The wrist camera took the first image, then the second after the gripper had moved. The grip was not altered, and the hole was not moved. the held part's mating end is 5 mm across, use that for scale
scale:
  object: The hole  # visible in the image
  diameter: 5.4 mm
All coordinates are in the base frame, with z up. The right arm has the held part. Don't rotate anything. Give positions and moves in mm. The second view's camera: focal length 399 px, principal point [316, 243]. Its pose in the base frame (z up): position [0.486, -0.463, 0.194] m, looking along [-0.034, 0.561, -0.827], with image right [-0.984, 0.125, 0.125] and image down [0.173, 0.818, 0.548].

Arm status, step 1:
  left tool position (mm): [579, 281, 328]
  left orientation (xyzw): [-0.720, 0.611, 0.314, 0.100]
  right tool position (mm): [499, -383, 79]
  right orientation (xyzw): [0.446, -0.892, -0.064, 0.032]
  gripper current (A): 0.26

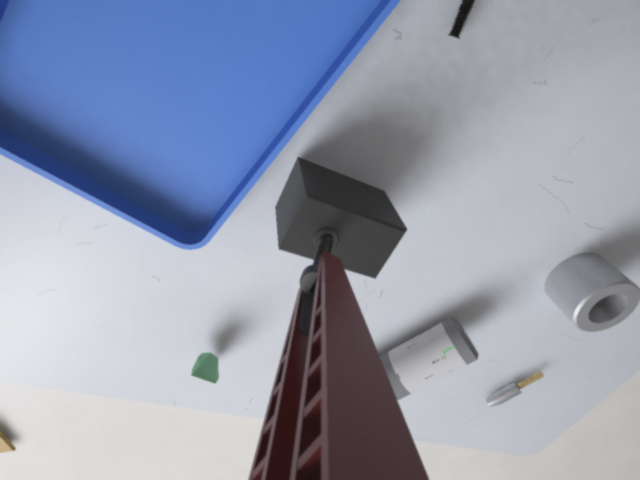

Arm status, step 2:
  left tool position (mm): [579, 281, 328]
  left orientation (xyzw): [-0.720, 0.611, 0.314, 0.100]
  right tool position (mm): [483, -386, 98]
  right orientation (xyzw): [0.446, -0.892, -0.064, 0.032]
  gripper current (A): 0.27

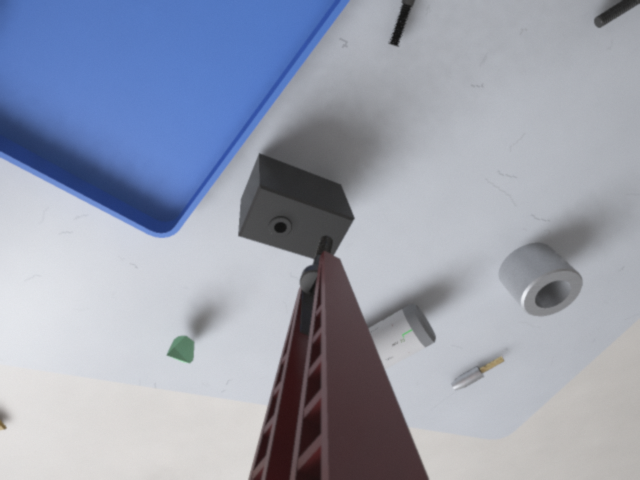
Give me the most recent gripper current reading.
0.27 A
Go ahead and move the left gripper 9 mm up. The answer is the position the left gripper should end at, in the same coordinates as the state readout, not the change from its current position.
[579, 281, 337]
